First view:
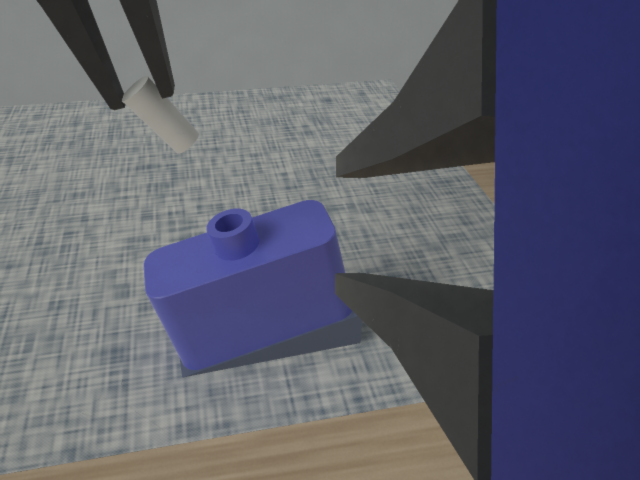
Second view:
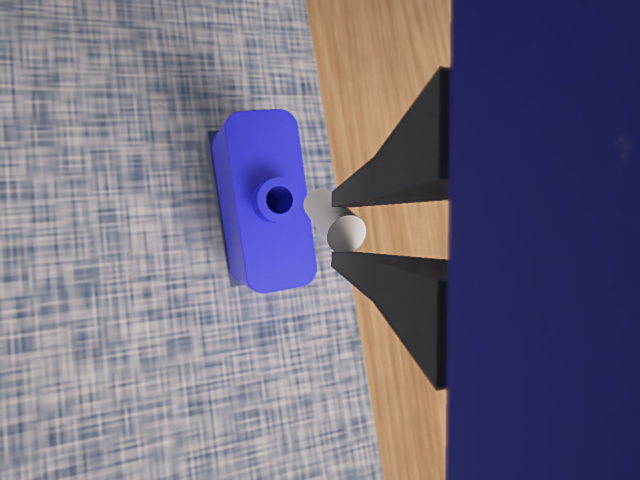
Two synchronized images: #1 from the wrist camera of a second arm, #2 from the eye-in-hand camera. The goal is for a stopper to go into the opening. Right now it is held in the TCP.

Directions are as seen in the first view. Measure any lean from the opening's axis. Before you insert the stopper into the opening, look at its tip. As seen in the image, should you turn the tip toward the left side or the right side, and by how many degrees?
The left side, 23 degrees
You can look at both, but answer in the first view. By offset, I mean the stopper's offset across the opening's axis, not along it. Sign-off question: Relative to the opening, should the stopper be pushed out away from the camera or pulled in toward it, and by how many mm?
Out away from the camera, 2.0 mm
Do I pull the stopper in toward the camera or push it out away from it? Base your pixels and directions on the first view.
Push it out away from the camera, 2.0 mm.
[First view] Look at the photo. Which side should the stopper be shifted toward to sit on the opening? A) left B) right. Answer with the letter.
B
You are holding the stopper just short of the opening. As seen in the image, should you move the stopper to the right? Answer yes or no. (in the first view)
Yes
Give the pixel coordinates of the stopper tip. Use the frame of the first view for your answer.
[187, 142]
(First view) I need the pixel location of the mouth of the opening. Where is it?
[228, 222]
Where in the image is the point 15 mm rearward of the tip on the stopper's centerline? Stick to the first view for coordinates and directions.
[157, 111]
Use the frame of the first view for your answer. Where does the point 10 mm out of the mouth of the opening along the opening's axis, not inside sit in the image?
[221, 202]
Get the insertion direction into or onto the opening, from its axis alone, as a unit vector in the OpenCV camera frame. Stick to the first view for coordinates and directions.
[0.19, 0.76, 0.62]
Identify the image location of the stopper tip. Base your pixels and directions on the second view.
[318, 203]
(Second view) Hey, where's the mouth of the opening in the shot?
[279, 200]
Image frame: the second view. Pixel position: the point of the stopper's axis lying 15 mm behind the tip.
[333, 220]
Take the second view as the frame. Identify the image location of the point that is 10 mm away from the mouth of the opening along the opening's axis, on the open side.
[286, 198]
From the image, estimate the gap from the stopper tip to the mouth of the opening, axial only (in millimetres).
39.8
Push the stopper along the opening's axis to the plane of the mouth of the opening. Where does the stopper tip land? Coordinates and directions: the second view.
[286, 208]
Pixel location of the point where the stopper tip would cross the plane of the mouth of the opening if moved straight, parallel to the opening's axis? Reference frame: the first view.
[220, 228]
